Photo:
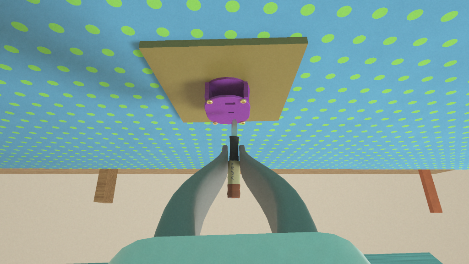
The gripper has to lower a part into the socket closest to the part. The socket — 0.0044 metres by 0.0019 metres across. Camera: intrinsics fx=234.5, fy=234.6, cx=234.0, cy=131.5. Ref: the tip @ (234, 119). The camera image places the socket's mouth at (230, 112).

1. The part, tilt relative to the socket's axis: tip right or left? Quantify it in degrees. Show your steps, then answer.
Tip at (234, 119)
50 mm back along its center line: (233, 184)
If it were straight, that would be at (235, 184)
The difference has a component of 1.4 px left
At about 1.42 px/mm, that's 1.4 / 1.42 = 1.0 mm
Its back end leans asin(1.0 / 50) = 1° that way, so its tip points right
So: right, 1°
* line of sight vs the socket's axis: 65°
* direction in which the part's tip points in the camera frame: [0.01, -0.94, 0.33]
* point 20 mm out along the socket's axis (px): (231, 136)
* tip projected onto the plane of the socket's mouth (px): (234, 111)
